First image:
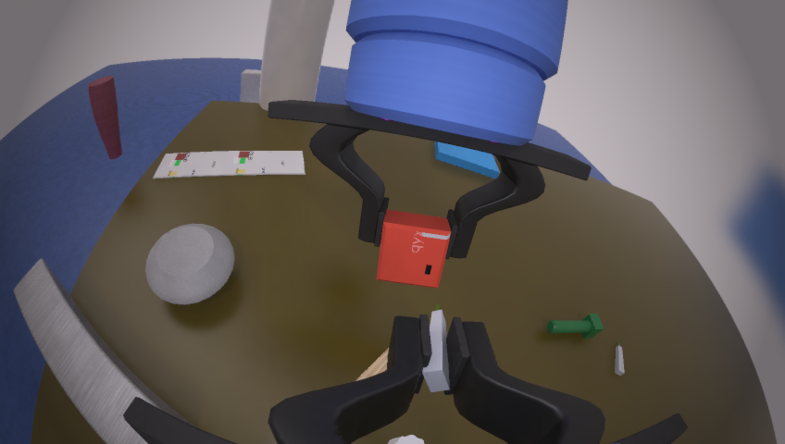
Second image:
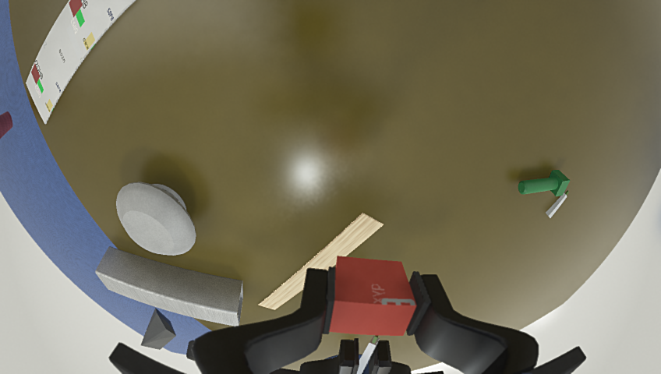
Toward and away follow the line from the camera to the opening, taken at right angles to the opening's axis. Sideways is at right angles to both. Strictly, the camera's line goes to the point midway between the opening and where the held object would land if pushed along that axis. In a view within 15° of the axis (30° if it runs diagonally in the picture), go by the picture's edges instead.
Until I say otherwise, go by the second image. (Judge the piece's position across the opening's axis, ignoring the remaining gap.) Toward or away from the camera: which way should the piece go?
Toward the camera
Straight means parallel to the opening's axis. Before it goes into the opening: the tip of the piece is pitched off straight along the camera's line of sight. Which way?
Away from the lens
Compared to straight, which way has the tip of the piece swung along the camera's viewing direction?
Away from the camera
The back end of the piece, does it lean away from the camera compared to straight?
No
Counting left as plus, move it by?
2.4 mm
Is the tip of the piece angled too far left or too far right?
Too far right
